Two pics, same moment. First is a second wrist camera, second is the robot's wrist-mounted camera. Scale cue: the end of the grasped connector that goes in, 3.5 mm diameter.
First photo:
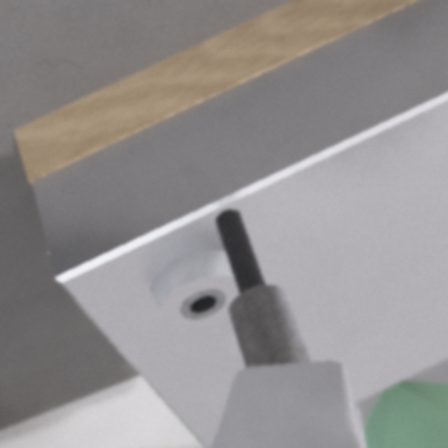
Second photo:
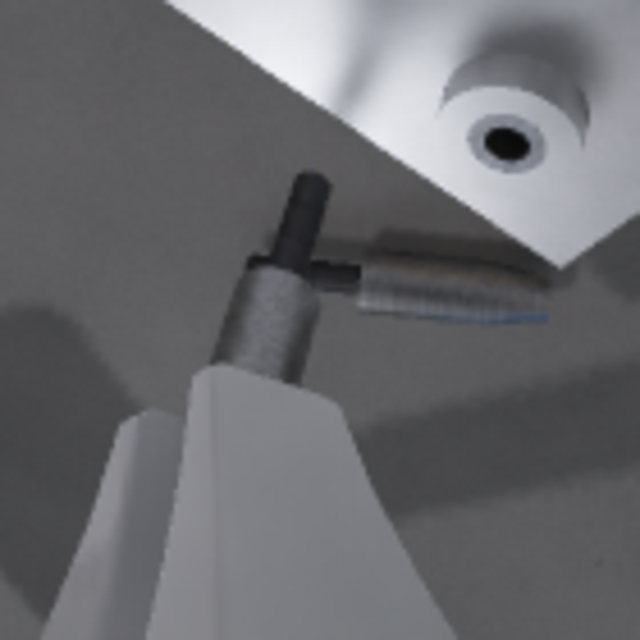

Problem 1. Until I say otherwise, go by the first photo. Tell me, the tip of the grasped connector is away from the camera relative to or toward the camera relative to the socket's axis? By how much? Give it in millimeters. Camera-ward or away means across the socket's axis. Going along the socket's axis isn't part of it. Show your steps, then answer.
The first photo: tip at [226, 214], socket at [203, 304]
The second photo: tip at [313, 181], socket at [506, 143]
Let g be the gap along the axis, d the offset away from the first photo's camera, and s the offset to the right in the first photo
s ≈ 7.1 mm
In the first photo it looks -9.6 mm out along the axis: 0.84 g + 0.55 d - 0.01 s = -9.6
In the second photo it looks 7.5 mm out along the axis: 0.7 g - 0.59 d - 0.42 s = 7.5
Solving: g = 0.2 mm, d = -17.6 mm
So: toward, 17.6 mm
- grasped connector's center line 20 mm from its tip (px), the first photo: [272, 345]
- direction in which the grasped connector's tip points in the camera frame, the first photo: [-0.31, -0.68, 0.66]
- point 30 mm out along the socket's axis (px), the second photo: [440, 430]
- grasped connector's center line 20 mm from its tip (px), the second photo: [260, 354]
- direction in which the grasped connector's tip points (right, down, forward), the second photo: [0.26, -0.60, 0.76]
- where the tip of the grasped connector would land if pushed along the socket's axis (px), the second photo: [314, 180]
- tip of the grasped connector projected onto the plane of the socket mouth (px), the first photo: [226, 214]
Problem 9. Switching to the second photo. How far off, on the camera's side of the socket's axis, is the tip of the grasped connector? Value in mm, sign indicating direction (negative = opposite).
-11.5
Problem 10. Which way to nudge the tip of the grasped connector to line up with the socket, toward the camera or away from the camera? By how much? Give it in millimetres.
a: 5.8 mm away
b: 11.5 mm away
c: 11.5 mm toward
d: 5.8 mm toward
c
